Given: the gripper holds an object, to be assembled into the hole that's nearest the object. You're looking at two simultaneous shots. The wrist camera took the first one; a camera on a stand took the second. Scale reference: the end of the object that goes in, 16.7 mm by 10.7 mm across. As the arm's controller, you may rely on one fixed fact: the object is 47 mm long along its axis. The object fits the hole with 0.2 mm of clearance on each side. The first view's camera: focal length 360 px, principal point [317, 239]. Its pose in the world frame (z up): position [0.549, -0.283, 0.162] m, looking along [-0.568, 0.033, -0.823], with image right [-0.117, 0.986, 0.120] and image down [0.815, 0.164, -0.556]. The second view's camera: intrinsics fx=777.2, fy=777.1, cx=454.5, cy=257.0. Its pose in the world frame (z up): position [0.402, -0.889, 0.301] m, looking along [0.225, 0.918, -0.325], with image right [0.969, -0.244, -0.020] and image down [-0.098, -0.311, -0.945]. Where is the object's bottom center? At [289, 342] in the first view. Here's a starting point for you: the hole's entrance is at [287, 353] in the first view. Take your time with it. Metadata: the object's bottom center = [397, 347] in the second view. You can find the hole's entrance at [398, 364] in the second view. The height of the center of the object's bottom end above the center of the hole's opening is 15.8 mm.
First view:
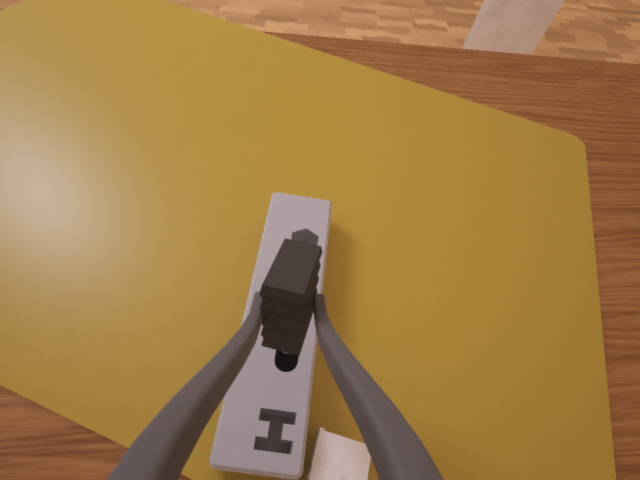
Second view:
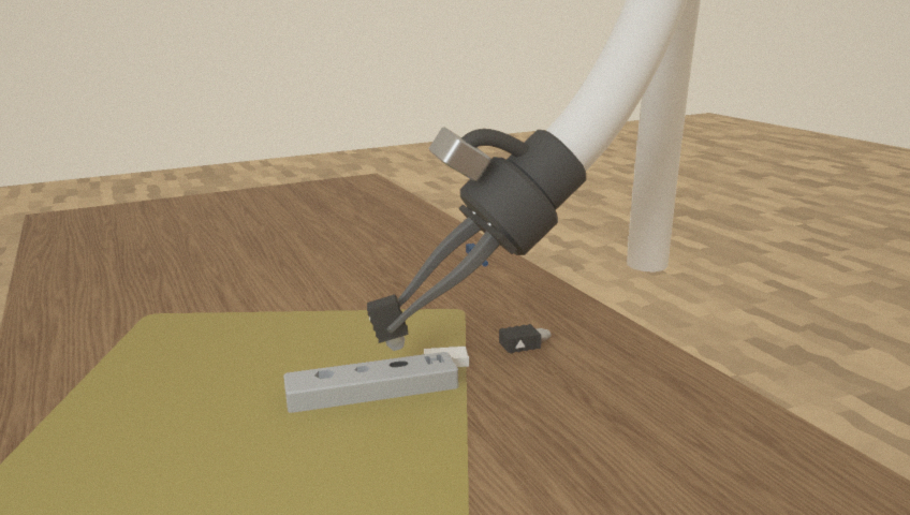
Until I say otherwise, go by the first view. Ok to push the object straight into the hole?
Not yet. Tilt the object's back end 4° right and 16° closer to the camera, pivoting on its bottom. Roll it 9° counterclockwise, as seen from its back end. Then guide it straight in.

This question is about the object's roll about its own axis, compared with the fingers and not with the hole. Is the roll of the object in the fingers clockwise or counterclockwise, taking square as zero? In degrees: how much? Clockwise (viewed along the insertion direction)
clockwise, 15°
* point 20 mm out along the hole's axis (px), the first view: [289, 339]
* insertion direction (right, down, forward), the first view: [-0.12, 0.56, 0.82]
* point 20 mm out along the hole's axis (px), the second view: [397, 343]
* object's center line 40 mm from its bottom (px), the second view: [383, 309]
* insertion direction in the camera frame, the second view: [0.02, 0.95, 0.33]
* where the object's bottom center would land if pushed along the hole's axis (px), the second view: [398, 364]
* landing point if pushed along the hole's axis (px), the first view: [287, 353]

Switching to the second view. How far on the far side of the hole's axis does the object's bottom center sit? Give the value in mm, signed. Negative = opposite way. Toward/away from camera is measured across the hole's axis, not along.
0
